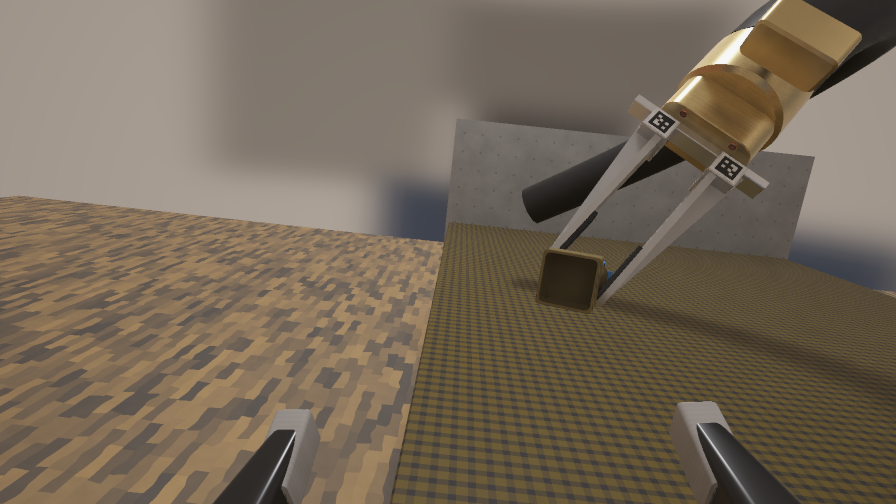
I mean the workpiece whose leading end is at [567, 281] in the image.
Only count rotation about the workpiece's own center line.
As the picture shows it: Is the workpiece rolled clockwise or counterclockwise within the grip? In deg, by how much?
counterclockwise, 30°
